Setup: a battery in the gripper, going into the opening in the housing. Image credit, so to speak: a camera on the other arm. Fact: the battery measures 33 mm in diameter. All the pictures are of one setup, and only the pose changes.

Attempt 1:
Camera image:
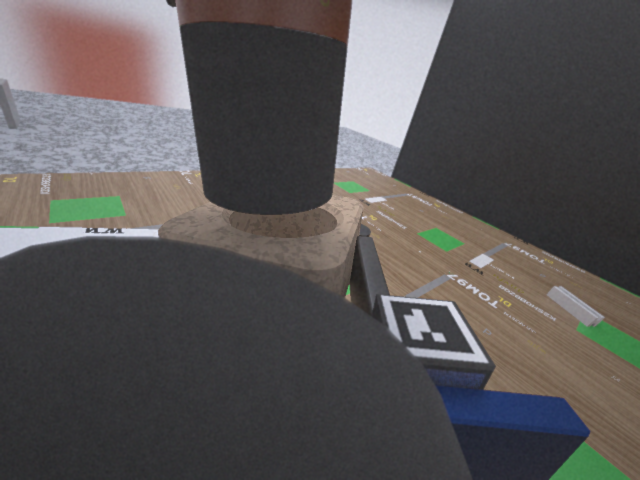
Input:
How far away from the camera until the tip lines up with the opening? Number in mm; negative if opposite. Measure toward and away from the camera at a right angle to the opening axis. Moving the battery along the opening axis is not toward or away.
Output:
+13.8
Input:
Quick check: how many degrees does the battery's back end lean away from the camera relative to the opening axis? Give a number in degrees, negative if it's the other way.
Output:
-4
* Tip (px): [270, 190]
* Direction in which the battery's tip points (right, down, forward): [-0.07, 0.87, 0.49]

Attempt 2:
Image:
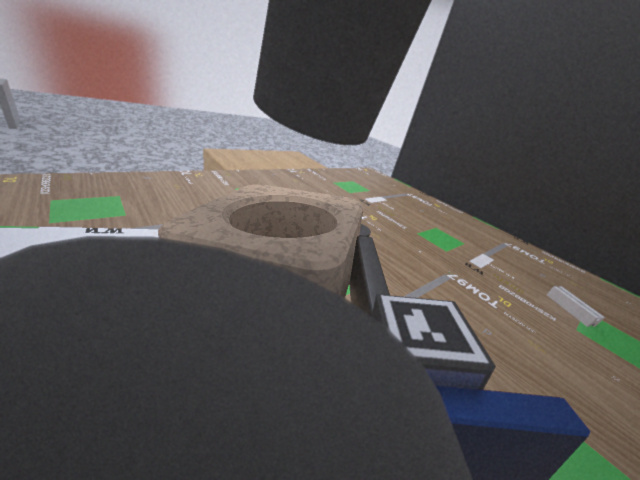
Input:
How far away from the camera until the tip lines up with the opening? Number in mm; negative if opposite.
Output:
+2.8
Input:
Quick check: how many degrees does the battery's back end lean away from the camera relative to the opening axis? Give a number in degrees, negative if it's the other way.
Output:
-16
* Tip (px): [312, 116]
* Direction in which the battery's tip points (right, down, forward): [-0.32, 0.72, 0.62]

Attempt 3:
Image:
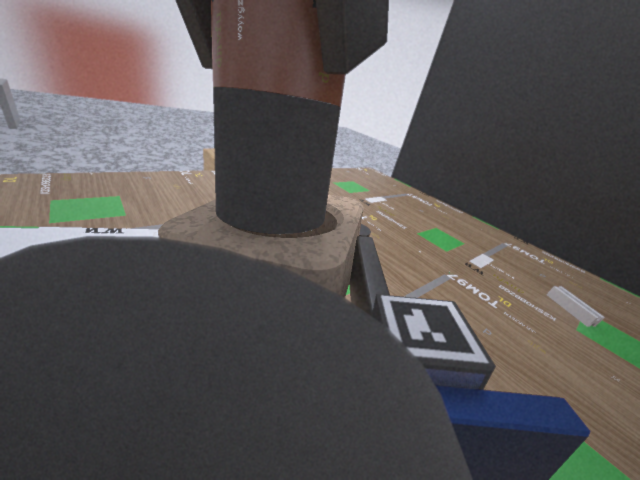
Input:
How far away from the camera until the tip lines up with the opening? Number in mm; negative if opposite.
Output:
+4.9
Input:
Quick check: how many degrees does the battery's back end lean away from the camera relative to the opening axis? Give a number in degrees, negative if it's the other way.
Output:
+2
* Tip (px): [272, 214]
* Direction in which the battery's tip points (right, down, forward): [-0.13, 0.91, 0.39]
